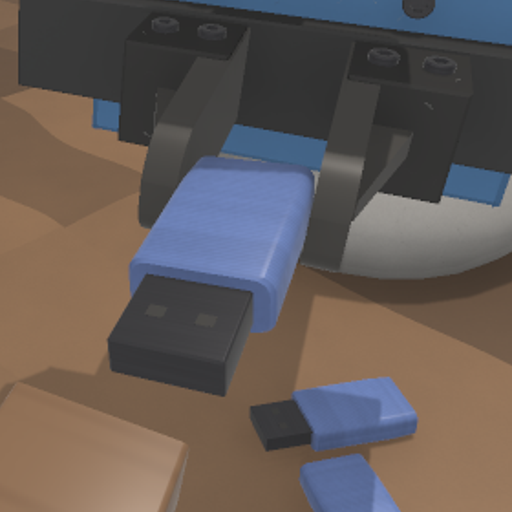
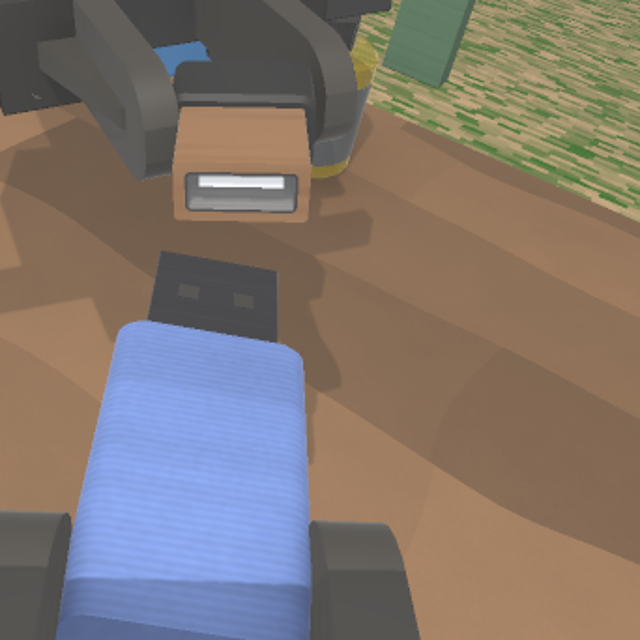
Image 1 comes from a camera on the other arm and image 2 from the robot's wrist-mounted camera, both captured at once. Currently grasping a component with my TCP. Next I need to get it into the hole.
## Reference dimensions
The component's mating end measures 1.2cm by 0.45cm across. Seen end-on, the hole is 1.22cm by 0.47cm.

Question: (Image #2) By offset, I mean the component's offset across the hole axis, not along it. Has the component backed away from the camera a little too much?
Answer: Yes

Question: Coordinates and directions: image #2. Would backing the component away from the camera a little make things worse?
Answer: Yes

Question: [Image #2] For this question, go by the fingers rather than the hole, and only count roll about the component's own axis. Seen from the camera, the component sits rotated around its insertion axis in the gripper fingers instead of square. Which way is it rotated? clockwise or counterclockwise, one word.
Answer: clockwise

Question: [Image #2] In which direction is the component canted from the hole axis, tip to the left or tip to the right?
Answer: Right

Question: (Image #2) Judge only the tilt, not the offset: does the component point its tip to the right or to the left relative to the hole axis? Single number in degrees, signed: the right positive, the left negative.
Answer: 2

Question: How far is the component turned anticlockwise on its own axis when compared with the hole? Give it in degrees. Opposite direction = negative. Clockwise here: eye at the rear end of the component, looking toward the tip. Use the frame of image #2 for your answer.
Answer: -10

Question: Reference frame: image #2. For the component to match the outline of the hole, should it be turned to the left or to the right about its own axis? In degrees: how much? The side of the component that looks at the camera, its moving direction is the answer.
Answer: 10° left
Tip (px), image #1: [164, 368]
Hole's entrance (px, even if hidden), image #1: [95, 444]
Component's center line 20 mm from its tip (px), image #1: [217, 257]
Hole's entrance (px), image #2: [241, 192]
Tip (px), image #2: [215, 276]
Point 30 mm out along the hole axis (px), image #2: [238, 394]
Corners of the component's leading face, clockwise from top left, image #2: [160, 248], [278, 269], [268, 303], [154, 283]
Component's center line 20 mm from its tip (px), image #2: [201, 431]
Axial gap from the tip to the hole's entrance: 13 mm
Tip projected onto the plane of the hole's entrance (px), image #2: [219, 203]
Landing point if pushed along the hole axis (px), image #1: [120, 466]

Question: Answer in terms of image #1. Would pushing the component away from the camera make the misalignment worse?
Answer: Yes

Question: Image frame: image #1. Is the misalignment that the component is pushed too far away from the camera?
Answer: Yes

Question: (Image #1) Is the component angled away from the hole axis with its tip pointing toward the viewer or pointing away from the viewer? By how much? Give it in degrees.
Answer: 1° away
